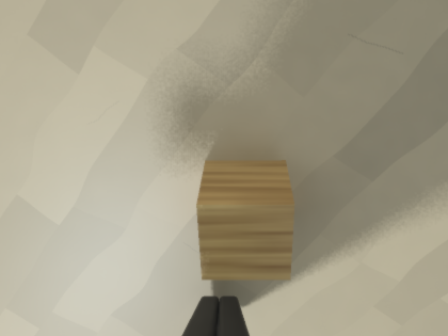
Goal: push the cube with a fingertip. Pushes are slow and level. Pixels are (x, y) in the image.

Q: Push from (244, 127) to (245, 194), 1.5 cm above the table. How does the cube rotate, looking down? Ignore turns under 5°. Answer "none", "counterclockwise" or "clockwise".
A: none

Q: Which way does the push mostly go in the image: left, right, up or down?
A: down
